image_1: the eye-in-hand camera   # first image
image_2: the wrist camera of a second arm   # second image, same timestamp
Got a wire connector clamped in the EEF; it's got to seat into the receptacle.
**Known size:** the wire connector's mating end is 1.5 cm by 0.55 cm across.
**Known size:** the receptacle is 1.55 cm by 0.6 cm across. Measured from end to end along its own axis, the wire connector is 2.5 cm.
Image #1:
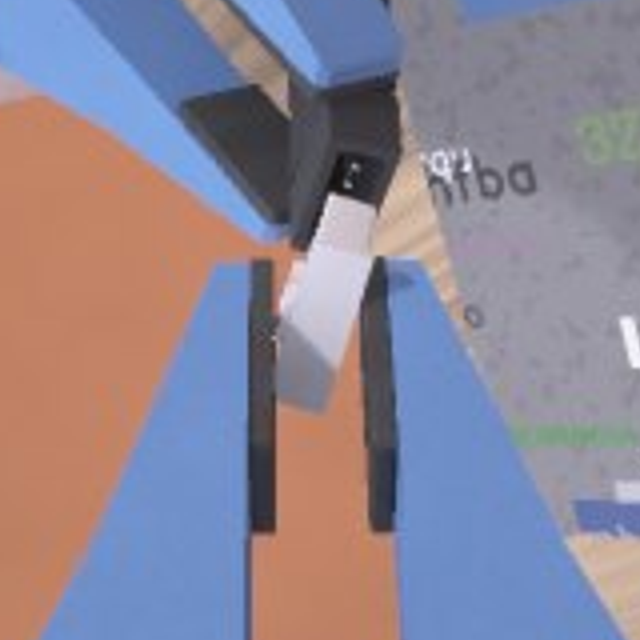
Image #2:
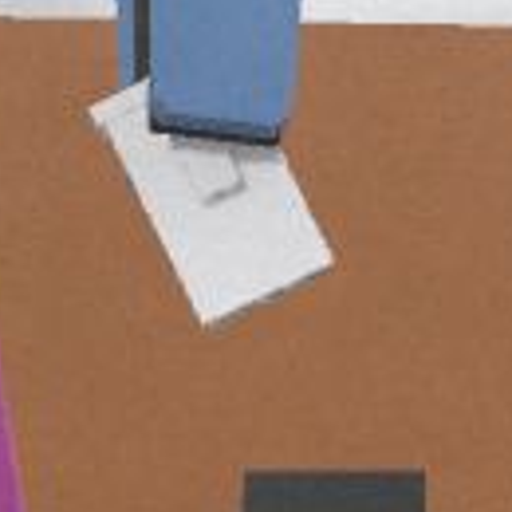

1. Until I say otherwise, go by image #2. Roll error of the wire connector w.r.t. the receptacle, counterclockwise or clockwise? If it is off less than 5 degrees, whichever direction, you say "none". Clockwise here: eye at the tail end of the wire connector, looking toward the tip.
none

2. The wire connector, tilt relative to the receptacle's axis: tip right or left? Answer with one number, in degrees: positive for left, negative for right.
-26.1

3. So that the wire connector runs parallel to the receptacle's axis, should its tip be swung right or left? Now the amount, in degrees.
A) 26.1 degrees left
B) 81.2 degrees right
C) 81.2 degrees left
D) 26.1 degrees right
A

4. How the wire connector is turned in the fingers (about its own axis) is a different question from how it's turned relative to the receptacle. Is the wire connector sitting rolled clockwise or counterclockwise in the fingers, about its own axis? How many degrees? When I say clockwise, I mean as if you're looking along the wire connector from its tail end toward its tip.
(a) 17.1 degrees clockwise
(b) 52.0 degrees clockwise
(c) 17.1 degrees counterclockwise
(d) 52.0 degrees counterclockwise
a

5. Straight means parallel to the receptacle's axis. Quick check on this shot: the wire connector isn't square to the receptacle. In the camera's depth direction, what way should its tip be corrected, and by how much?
Toward the camera, 13.5°

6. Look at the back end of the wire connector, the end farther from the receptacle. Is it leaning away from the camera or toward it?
Toward it

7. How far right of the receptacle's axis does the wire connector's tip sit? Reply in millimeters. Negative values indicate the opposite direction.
-7

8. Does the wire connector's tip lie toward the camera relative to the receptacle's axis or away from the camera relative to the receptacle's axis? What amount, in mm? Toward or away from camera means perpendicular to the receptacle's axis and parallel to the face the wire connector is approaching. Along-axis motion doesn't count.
4 mm toward

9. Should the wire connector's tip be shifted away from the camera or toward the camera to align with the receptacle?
away
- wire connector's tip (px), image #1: (334, 263)
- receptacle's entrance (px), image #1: (345, 202)
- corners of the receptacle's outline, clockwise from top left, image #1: (339, 150), (387, 159), (351, 251), (305, 242)
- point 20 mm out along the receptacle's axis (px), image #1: (351, 319)
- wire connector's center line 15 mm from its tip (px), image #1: (325, 301)
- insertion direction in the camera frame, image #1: [0.00, -0.72, 0.70]
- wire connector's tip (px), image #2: (269, 298)
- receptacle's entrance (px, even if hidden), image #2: (333, 480)
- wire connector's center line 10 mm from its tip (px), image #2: (227, 211)
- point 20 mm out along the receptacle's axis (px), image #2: (333, 298)
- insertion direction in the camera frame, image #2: [0.00, 0.99, -0.17]
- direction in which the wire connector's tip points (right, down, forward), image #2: [0.44, 0.90, 0.06]
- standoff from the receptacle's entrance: 19 mm
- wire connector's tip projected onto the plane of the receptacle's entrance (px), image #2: (268, 471)
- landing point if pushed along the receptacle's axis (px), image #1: (330, 155)
